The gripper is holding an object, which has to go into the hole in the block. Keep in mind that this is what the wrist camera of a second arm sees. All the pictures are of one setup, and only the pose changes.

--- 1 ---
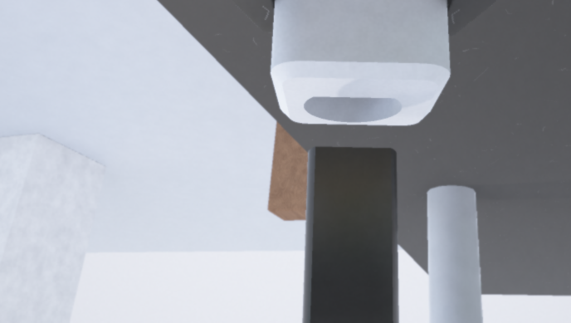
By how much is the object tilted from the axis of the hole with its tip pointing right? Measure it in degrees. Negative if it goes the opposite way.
0
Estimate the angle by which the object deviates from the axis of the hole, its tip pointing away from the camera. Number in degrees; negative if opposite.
0
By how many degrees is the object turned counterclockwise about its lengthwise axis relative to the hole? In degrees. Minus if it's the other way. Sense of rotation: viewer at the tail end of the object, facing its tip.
0

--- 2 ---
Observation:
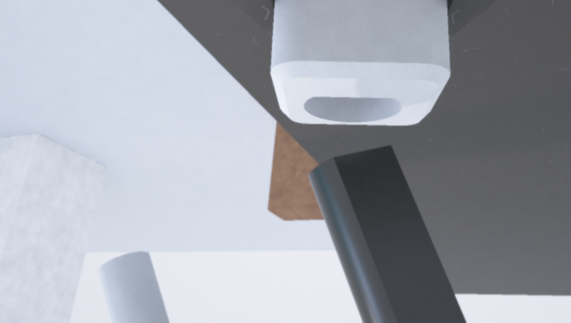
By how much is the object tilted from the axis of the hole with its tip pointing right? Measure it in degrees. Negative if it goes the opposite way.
-22
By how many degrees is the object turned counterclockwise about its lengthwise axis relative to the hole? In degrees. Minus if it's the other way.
-31

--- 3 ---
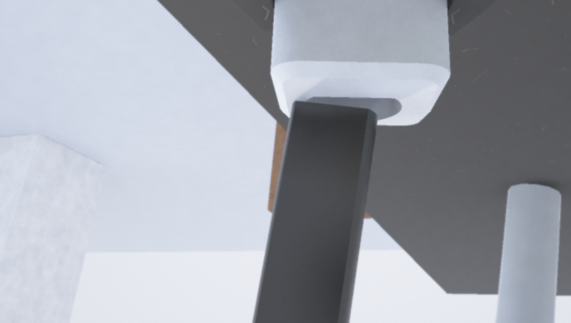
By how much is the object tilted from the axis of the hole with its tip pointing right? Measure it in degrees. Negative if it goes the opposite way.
8
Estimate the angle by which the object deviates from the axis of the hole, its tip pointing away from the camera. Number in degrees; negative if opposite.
-2
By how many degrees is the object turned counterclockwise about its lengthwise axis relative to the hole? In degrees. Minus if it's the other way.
7
